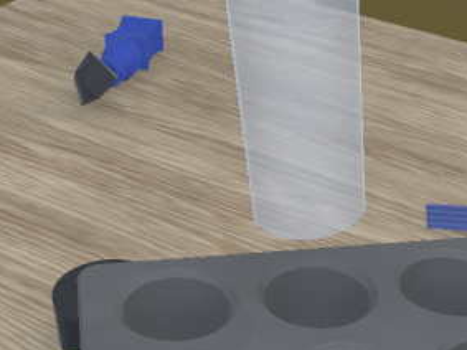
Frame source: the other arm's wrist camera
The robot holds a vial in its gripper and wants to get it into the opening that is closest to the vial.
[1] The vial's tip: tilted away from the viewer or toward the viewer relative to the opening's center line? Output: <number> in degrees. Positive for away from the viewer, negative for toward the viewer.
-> -2

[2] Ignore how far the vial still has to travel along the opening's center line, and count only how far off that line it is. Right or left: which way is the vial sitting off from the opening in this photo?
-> left

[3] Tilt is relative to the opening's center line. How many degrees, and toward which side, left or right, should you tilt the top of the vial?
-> 8 degrees, right

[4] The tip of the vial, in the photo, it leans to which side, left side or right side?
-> right

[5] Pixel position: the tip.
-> (309, 214)

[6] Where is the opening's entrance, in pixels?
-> (317, 291)

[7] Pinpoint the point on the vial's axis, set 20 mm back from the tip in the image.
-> (303, 135)

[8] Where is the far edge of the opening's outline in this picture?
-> (319, 261)

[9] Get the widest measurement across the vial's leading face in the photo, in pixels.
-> 100

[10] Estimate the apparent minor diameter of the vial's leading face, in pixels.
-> 49

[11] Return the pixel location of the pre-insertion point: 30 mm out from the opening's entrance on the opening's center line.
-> (326, 186)

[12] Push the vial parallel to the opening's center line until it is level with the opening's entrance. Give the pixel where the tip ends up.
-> (304, 288)
